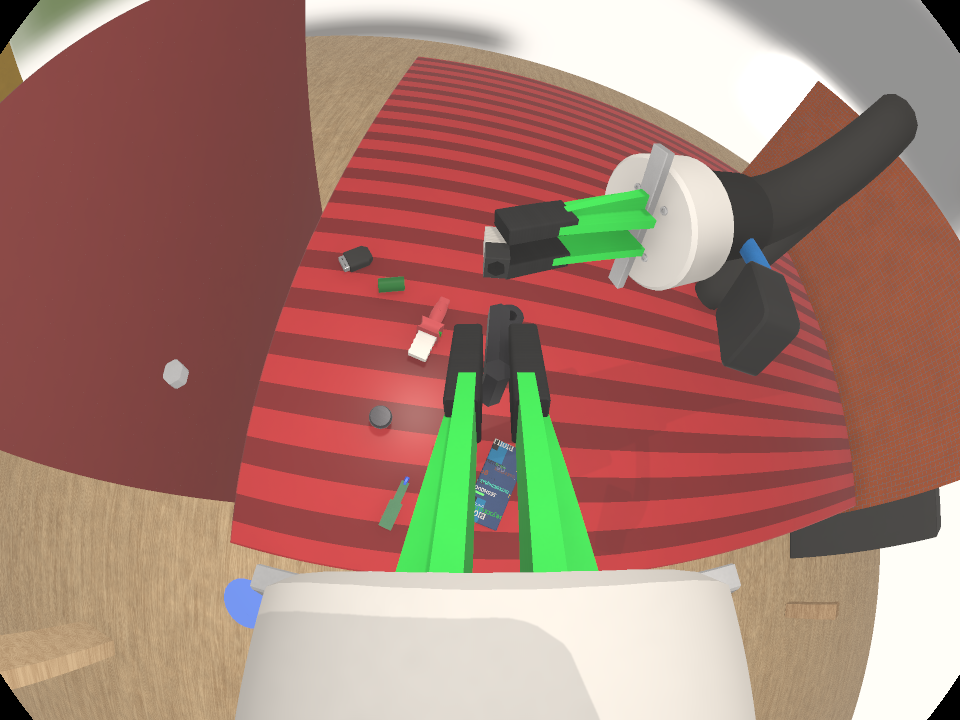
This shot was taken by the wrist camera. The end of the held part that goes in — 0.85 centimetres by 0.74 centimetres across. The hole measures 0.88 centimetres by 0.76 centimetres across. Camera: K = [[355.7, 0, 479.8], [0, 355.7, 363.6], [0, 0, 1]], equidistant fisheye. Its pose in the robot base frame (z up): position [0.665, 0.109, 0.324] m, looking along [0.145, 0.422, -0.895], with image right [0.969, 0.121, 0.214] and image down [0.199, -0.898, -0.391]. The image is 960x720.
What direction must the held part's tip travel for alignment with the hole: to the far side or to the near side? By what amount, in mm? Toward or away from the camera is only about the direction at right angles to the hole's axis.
4.3 mm to the far side

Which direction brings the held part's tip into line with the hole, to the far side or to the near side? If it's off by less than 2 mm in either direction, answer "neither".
Far side

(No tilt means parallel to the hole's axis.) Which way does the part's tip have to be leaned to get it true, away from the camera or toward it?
Toward

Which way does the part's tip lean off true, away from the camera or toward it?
Away

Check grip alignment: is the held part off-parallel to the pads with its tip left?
No

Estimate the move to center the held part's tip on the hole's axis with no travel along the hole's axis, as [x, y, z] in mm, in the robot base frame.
[0.9, -0.6, -4.2]

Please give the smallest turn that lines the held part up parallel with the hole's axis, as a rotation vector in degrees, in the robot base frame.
[4, 1, 5]

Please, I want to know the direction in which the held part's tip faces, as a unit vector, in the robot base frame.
[0.00, 0.97, -0.24]

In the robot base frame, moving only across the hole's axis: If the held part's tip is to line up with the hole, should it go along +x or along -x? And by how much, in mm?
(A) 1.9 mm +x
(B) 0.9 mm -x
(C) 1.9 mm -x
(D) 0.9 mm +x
D

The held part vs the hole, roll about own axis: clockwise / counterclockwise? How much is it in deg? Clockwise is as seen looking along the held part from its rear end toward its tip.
5.7 deg clockwise

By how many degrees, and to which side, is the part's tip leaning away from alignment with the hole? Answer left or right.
3.2 degrees, right

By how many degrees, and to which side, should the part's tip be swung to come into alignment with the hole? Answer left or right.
3.2 degrees, left
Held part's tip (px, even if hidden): (498, 310)
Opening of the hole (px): (496, 268)
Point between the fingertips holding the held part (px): (495, 345)
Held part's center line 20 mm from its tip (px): (496, 351)
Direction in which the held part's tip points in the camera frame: [0.07, -0.78, 0.63]
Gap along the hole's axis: 28.5 mm
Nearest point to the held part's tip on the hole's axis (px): (498, 318)
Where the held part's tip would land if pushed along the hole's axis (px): (497, 261)
